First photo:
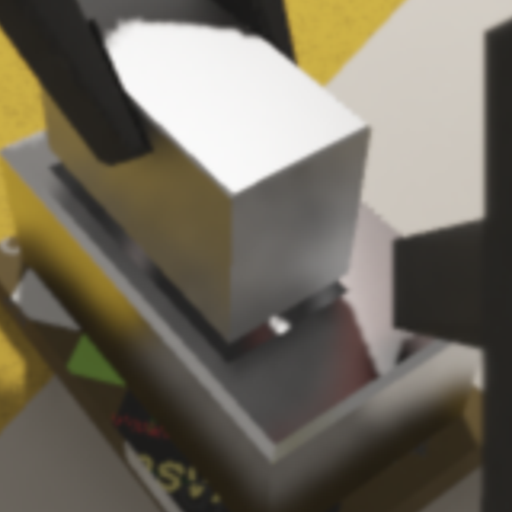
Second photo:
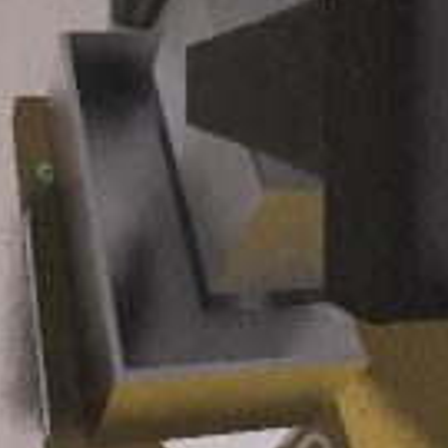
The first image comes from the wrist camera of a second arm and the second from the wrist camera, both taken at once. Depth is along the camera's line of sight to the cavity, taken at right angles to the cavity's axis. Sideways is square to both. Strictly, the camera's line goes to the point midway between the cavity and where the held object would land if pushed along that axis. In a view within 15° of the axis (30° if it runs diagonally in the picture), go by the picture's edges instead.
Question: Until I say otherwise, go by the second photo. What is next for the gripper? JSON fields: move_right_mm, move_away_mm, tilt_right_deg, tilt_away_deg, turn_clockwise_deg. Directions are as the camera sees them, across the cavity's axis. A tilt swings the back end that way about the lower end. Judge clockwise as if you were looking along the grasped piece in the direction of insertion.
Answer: {"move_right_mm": 0.1, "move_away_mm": -0.2, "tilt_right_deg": 0, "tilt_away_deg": 0, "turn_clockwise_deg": 0}
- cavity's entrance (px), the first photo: (191, 226)
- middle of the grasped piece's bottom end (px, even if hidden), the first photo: (191, 210)
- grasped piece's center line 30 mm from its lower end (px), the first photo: (188, 81)
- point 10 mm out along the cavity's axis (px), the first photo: (190, 187)
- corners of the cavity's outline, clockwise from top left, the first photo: (47, 167), (162, 115), (350, 290), (227, 364)
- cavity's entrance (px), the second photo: (230, 183)
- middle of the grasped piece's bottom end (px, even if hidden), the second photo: (235, 171)
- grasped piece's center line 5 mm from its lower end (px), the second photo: (242, 157)
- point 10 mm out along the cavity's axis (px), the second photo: (243, 156)
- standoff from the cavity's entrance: 4 mm
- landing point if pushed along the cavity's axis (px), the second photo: (230, 183)
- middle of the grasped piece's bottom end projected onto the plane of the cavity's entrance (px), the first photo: (192, 226)
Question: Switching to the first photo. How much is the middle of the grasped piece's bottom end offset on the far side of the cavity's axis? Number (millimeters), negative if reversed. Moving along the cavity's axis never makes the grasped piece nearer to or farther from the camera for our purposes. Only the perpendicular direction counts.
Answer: 0
